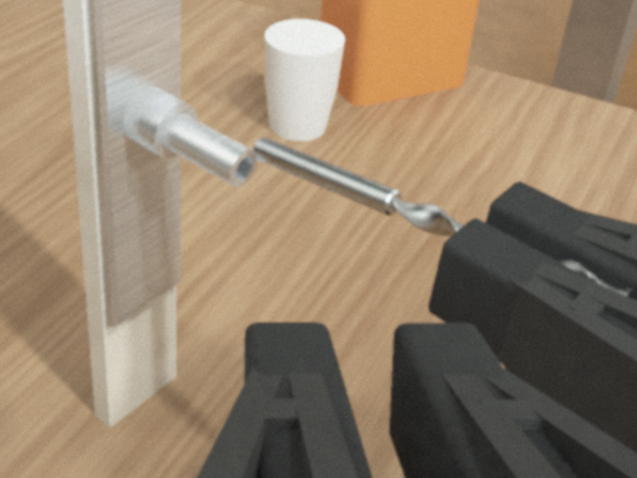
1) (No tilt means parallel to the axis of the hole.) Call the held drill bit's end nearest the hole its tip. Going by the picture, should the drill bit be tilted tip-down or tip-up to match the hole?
tip-up
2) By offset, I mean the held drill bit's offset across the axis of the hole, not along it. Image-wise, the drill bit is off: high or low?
High
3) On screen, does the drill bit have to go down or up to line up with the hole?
Down
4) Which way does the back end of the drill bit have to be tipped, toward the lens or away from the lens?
Away from the lens
